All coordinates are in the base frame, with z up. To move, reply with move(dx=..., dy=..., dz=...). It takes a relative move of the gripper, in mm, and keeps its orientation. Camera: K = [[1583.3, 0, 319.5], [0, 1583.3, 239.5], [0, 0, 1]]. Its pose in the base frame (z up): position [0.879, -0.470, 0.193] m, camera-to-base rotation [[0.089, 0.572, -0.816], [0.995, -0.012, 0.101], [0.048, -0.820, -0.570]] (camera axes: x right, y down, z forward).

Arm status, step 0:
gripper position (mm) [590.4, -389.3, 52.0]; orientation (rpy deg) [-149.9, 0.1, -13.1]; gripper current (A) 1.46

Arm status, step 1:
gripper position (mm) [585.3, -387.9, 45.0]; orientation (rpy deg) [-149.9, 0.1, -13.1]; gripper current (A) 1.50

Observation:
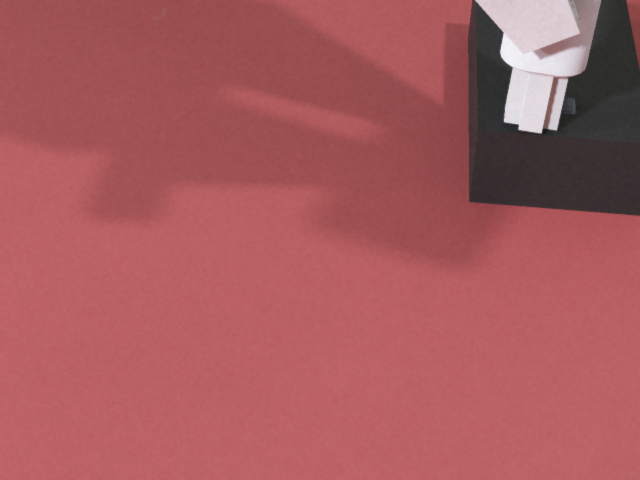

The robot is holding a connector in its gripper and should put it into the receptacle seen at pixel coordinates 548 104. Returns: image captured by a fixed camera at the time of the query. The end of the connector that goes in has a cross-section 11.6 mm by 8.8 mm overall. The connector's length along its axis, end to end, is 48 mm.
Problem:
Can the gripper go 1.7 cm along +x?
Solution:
move(dx=17.0, dy=0.0, dz=0.0)
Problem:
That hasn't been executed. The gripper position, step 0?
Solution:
[590.4, -389.3, 52.0]
